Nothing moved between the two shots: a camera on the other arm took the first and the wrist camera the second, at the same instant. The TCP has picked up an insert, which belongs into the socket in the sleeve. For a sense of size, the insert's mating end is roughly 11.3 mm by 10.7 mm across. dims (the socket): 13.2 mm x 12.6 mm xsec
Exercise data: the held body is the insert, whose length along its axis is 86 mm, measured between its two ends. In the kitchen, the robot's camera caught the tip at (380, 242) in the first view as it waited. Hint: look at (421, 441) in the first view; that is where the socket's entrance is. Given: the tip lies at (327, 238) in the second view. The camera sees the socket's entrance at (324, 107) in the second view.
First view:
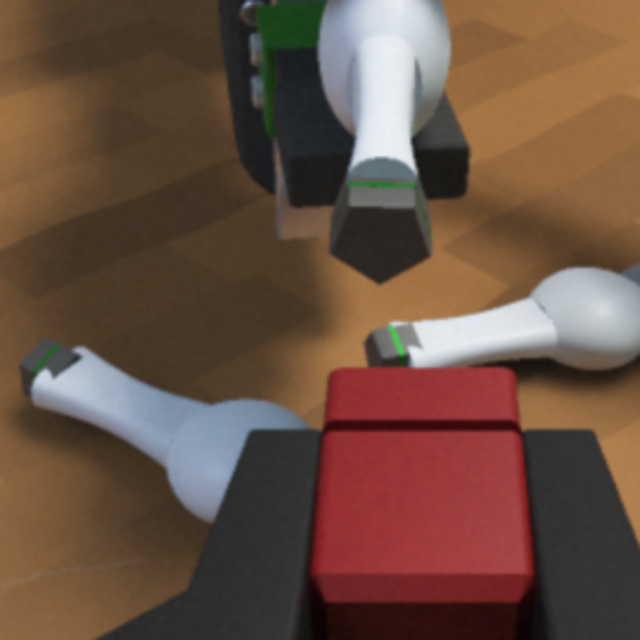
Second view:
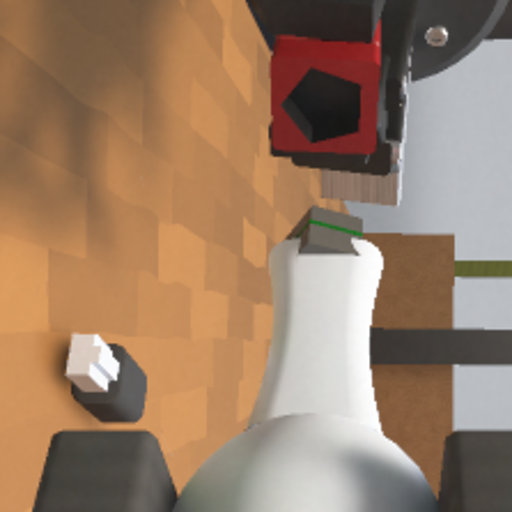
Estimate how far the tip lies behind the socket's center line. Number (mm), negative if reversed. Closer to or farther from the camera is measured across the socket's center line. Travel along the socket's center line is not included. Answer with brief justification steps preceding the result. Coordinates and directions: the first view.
The first view: tip at (380, 242), socket at (421, 441)
The second view: tip at (327, 238), socket at (324, 107)
Let g be the gap along the axis, d the offset away from the first view's camera, and s the offset to the right in the first view
s ≈ -4.4 mm
In the first view it looks 21.0 mm out along the axis: 0.68 g - 0.74 d - 0.02 s = 21.0
In the second view it looks 2.2 mm across the axis (right is positive): -0.99 d - 0.12 s = 2.2
Solving: g = 28.9 mm, d = -1.7 mm
=> -1.7
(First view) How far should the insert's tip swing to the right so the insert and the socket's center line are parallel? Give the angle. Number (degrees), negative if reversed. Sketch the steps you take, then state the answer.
Tip at (380, 242)
50 mm back along its center line: (384, 43)
If it were straight, that would be at (390, 45)
The difference has a component of 6.0 px to the left
At about 7.17 px/mm, that's 6.0 / 7.17 = 0.8 mm
Its rear end leans asin(0.8 / 50) = 1° that way, so its tip points to the right
=> -1
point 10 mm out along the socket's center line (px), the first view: (421, 369)
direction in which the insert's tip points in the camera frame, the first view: [0.02, 0.59, -0.81]
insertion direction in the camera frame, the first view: [0.00, 0.58, -0.81]
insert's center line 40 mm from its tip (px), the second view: (310, 475)
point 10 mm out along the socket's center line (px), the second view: (321, 138)
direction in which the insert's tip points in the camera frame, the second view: [0.00, -0.64, 0.76]
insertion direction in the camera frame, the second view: [0.00, -0.63, 0.78]
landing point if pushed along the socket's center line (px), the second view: (335, 132)
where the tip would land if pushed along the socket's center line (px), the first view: (372, 425)
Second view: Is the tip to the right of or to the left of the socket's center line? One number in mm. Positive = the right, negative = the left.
2.2
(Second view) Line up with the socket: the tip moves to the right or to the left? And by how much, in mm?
left, 2.2 mm
